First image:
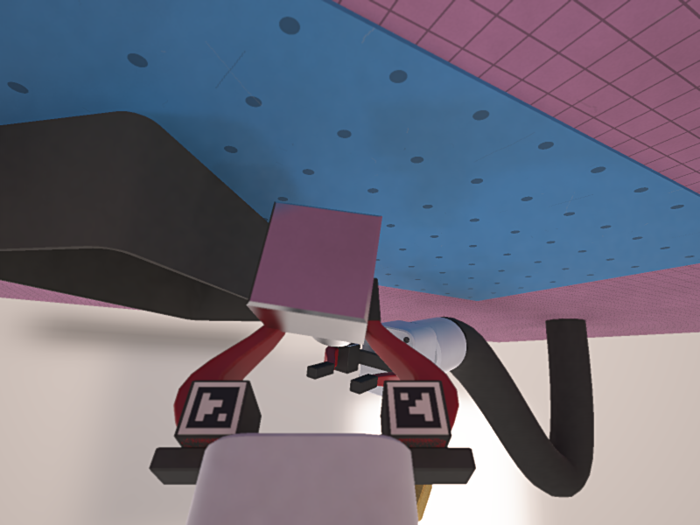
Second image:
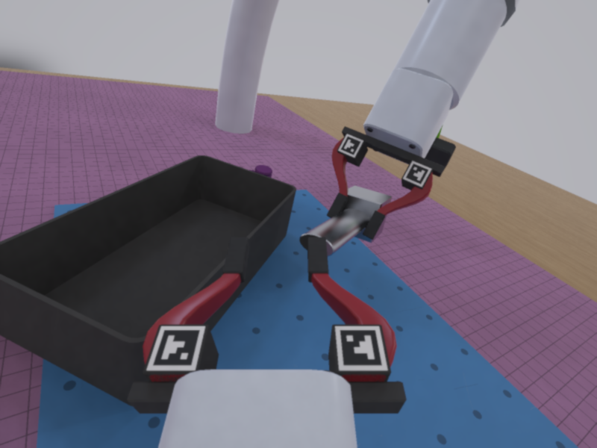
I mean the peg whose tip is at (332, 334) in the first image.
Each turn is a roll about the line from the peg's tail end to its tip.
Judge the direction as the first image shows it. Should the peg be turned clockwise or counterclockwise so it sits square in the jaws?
counterclockwise

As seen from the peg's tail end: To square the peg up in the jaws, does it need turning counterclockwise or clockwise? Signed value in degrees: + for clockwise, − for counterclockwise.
-9
